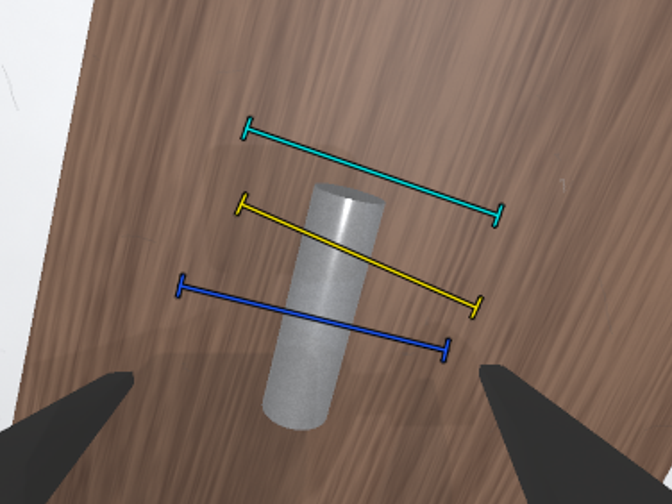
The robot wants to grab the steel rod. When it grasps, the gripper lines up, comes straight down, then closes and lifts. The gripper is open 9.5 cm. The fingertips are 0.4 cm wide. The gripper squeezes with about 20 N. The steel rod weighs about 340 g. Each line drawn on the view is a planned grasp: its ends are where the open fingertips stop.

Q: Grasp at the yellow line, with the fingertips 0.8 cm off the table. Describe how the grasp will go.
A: It's held firmly, and lifts cleanly.
